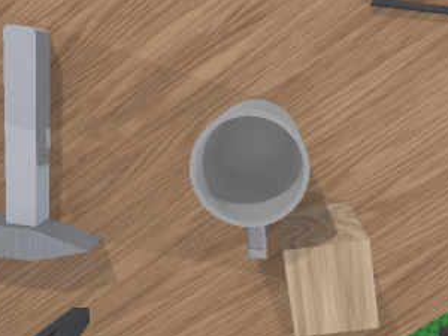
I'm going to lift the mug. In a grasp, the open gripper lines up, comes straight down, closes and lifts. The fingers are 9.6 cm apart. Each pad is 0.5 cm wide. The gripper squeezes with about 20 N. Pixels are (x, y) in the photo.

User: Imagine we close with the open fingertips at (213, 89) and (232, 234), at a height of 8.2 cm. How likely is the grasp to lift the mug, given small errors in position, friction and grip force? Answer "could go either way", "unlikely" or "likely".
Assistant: could go either way
